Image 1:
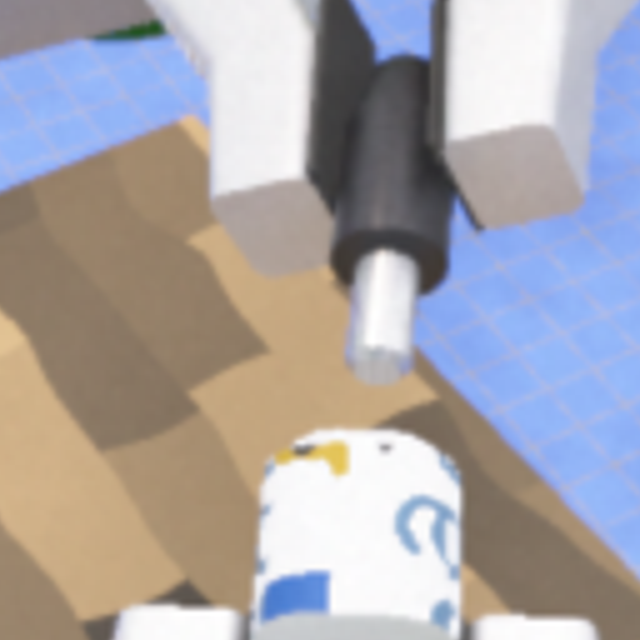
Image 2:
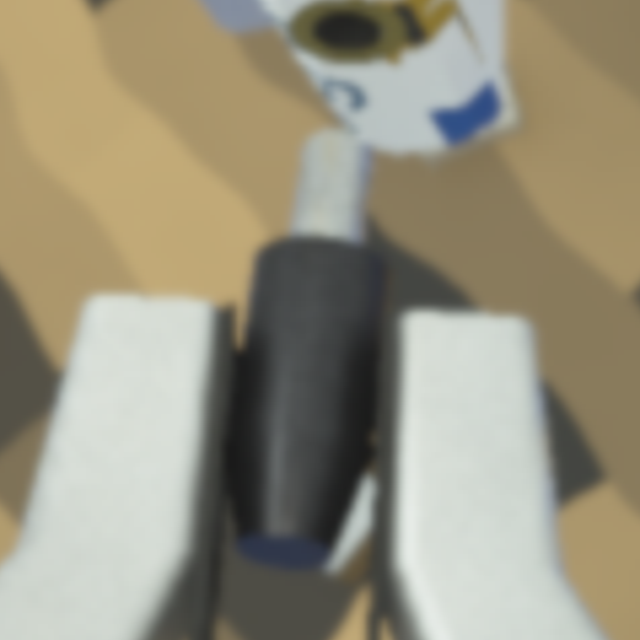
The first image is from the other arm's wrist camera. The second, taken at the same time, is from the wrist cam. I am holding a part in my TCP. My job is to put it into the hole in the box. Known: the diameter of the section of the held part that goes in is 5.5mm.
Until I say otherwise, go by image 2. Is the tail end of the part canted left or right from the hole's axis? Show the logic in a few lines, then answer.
Tip at [340, 142]
30 mm back along its center line: [289, 518]
If it were straight, that would be at [315, 519]
The difference has a component of 25.7 px left
At about 14.8 px/mm, that's 25.7 / 14.8 = 1.7 mm
Its tail end leans asin(1.7 / 30) = 3° that way, so its tip points right
Final answer: left
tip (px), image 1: [377, 372]
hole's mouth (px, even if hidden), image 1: [373, 484]
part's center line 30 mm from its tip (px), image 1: [406, 98]
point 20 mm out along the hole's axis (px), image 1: [381, 280]
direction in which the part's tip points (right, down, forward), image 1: [-0.08, 0.82, -0.56]
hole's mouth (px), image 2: [347, 31]
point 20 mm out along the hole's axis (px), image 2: [332, 252]
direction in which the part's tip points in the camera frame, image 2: [0.10, -0.81, 0.57]
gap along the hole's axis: 10.5 mm
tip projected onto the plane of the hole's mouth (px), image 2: [347, 30]
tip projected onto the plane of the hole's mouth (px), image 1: [372, 484]
